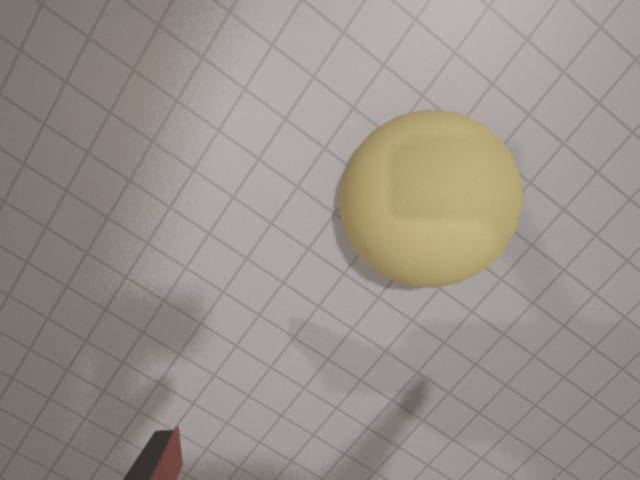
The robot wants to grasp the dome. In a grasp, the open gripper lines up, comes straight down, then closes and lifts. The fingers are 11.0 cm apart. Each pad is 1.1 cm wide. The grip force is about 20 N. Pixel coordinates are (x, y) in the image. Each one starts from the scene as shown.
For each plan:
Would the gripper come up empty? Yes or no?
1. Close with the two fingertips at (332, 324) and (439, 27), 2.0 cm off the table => Yes
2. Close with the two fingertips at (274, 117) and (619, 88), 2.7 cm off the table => Yes
